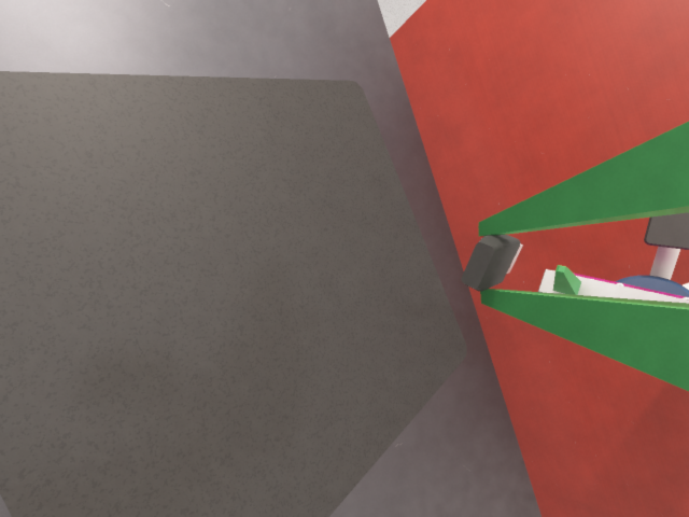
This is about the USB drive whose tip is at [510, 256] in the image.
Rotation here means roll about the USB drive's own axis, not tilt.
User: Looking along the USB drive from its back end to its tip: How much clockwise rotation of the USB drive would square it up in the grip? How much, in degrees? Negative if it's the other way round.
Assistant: -26
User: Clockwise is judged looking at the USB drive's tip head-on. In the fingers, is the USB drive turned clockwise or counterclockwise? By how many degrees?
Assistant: Counterclockwise, 26 degrees
